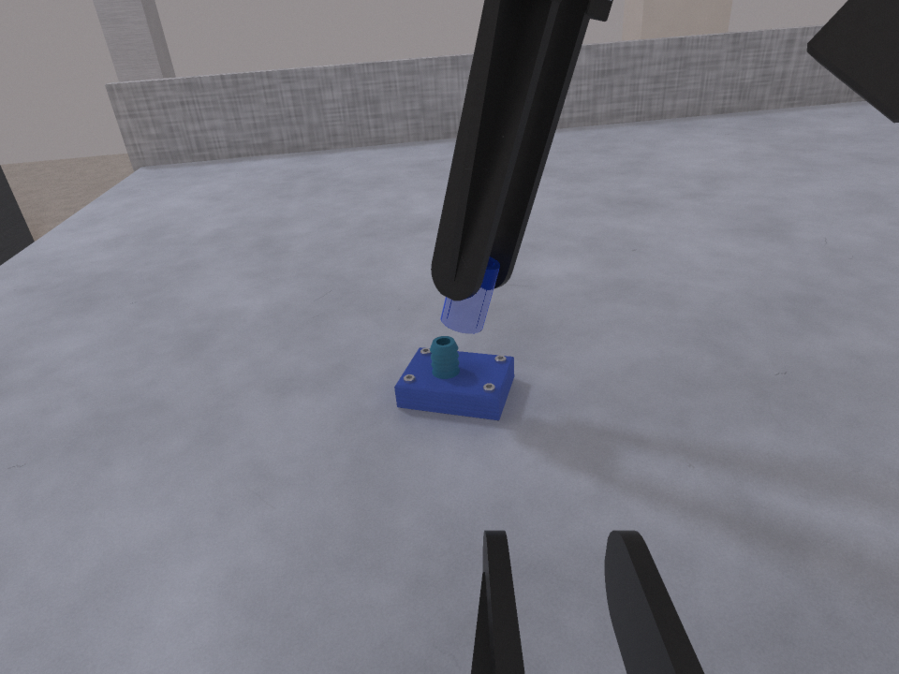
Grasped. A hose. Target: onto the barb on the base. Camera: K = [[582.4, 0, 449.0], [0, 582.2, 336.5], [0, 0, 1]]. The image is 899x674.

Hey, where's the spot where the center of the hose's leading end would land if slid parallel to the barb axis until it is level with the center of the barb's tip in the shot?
[463, 349]
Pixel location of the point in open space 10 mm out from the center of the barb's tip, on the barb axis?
[441, 322]
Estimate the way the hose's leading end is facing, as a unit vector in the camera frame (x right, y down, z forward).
[-0.21, 0.86, 0.45]
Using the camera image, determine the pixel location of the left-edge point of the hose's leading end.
[440, 319]
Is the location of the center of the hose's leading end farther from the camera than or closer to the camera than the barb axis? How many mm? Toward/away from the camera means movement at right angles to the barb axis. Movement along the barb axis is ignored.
8 mm closer
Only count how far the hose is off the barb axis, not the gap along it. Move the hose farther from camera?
Yes
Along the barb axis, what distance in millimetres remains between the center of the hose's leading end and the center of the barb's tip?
13 mm
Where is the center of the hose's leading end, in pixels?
[461, 323]
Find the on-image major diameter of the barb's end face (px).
22
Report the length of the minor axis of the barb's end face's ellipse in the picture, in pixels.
11
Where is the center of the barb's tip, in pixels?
[443, 341]
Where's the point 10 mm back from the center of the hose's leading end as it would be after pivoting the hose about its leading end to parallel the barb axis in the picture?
[460, 302]
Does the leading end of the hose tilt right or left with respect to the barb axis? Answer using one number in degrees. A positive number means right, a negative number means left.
-16
